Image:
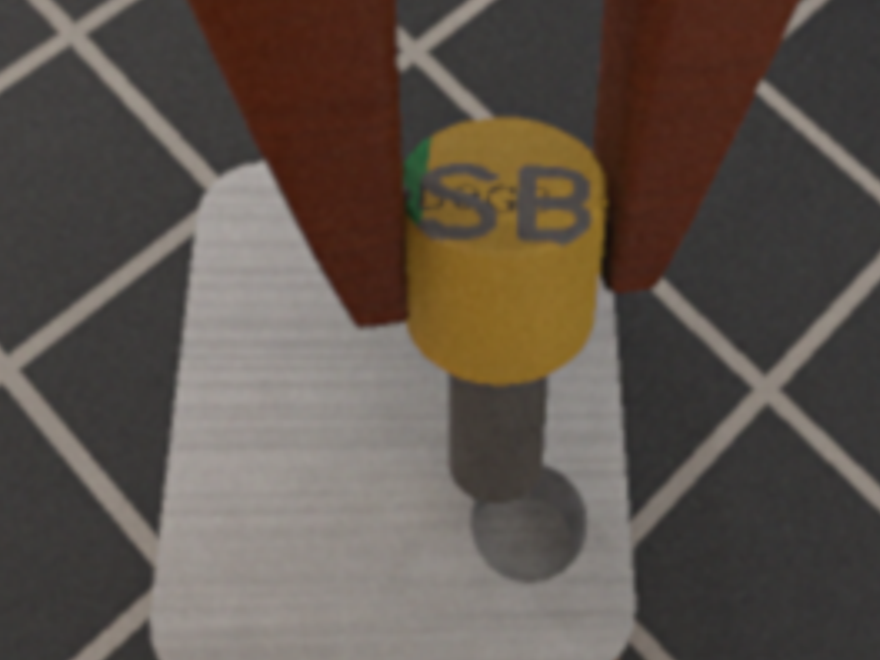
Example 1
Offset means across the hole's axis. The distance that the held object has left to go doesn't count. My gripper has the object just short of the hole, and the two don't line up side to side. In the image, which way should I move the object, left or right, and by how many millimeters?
Right, 4.7 mm
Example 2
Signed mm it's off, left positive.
4.7 mm
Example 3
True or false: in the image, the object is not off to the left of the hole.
False
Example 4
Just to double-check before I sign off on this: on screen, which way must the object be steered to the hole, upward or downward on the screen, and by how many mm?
Downward, 5.0 mm
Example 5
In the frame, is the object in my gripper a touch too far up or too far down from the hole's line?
up
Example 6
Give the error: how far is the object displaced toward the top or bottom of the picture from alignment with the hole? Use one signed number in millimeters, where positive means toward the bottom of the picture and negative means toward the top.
-5.0 mm
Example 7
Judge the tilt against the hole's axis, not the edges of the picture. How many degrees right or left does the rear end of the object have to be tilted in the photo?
3° right.
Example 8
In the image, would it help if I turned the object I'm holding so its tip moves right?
No
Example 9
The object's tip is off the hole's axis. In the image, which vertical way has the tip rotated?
Down
